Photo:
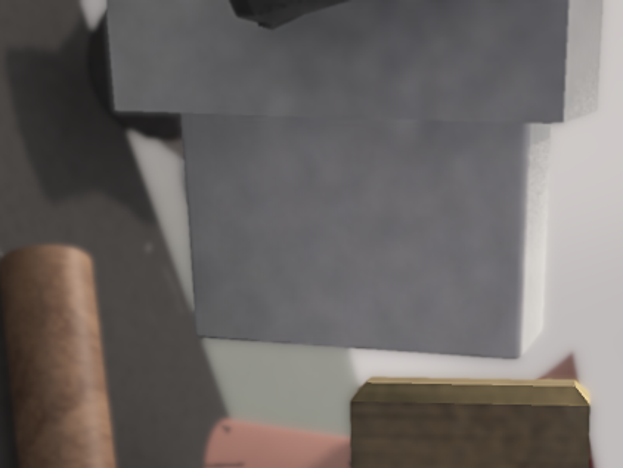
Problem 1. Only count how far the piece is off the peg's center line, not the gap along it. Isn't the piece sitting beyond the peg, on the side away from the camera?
No
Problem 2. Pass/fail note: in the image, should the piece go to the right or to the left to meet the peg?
To the right
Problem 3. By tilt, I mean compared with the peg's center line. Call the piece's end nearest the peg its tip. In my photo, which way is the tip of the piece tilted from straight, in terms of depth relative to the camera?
Away from the camera
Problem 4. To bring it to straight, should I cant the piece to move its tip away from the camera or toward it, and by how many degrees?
Tip toward the camera, 2°
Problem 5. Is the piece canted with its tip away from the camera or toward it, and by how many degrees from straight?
Tip away from the camera, 2°
